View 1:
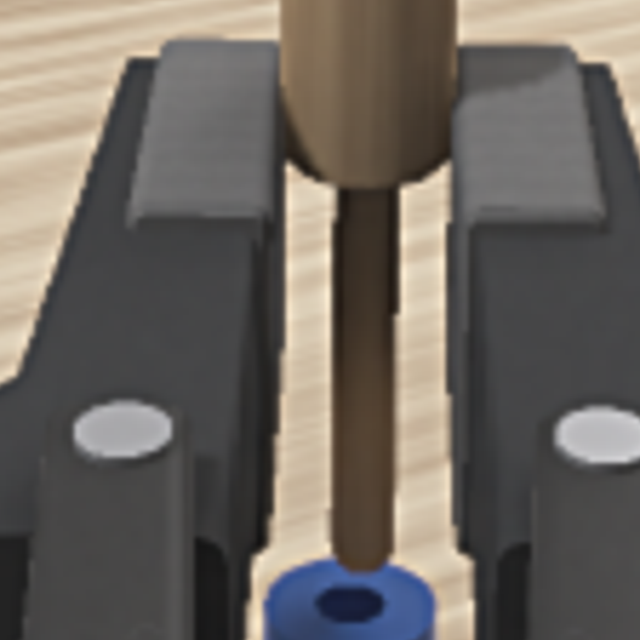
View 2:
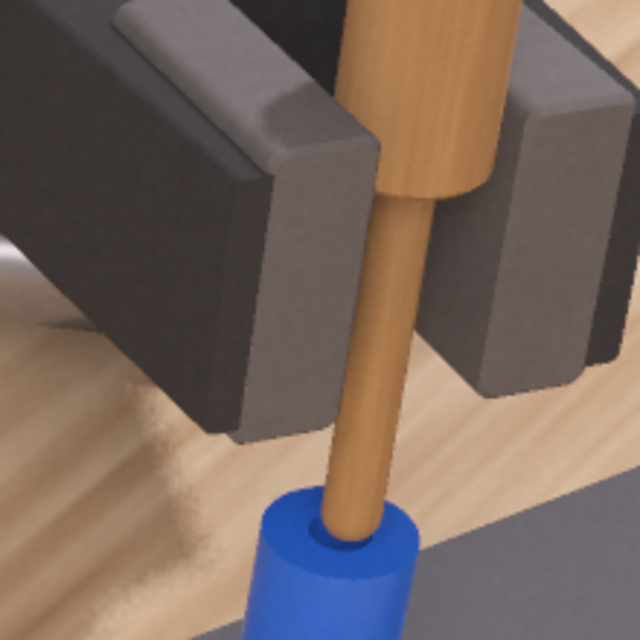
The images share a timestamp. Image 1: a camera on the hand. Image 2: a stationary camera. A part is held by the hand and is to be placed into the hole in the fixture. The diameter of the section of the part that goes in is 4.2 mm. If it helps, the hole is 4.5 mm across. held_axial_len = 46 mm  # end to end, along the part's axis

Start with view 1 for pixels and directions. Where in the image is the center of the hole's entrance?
[350, 603]

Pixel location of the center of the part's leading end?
[361, 568]

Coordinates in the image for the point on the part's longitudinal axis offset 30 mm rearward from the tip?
[367, 140]

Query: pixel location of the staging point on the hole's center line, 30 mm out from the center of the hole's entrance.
[360, 159]

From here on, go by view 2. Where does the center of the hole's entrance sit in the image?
[340, 532]

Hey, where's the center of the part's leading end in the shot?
[347, 536]

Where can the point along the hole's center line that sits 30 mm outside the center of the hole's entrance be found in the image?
[411, 164]

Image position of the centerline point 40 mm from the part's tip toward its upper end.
[432, 12]

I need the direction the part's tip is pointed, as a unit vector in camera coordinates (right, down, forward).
[0.00, 0.79, 0.61]

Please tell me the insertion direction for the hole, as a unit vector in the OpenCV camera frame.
[-0.01, 0.76, 0.65]

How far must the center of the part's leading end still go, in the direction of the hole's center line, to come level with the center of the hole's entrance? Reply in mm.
1 mm

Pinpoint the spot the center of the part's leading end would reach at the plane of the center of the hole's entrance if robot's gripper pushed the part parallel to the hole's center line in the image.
[345, 550]

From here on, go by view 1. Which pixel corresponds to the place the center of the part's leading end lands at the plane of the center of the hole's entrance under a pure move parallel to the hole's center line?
[361, 586]

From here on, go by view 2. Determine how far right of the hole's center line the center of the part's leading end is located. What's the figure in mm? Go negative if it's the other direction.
1

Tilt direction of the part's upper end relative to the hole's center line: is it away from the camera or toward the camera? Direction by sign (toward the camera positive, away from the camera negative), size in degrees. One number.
-3

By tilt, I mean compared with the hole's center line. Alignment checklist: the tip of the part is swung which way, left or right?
right

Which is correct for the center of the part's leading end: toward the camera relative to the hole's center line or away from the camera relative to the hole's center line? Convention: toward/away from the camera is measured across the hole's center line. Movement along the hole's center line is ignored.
toward

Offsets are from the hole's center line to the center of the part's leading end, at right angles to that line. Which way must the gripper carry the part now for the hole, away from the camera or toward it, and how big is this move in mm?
Away from the camera, 2 mm.

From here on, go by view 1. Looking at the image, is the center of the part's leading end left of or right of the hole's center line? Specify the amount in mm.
right, 1 mm

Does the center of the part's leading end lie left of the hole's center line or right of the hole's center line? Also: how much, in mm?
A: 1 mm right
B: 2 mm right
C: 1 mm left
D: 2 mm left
A
